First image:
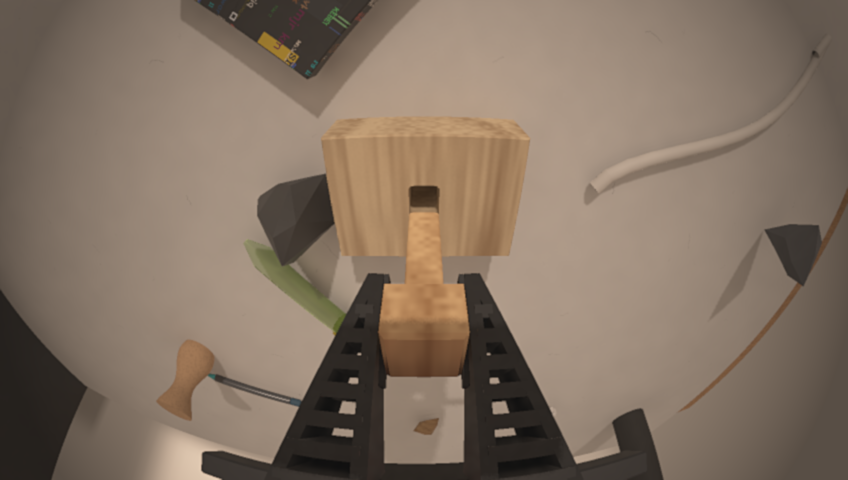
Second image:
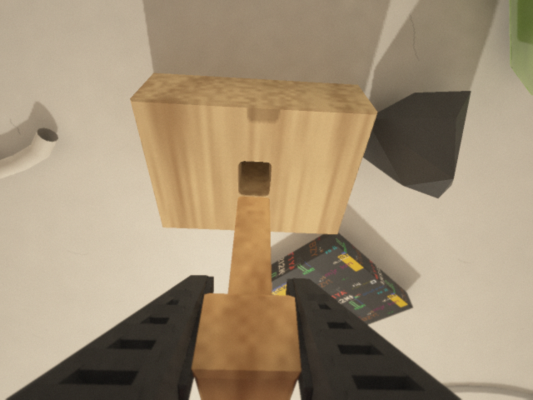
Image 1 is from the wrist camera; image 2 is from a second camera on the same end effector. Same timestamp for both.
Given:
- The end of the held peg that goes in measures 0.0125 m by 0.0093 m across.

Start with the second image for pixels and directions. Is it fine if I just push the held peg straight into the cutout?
Yes. It's lined up and straight, so guide it straight in.
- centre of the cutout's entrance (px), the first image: (423, 203)
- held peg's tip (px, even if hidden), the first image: (424, 227)
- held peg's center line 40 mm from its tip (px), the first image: (424, 328)
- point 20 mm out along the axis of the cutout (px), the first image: (423, 235)
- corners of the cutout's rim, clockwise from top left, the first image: (408, 186), (439, 186), (438, 219), (409, 219)
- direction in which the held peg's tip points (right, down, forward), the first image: [0.00, -0.60, 0.80]
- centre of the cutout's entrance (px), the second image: (254, 179)
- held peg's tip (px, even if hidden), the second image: (253, 210)
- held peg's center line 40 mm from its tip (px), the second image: (247, 344)
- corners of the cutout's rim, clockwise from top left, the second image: (238, 161), (272, 162), (269, 196), (238, 194)
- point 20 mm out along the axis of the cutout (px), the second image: (253, 219)
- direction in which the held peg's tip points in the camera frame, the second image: [0.00, -0.66, 0.75]
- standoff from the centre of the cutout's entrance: 15.8 mm
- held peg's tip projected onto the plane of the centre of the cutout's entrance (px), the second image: (254, 180)
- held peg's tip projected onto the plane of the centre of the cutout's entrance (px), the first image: (424, 202)
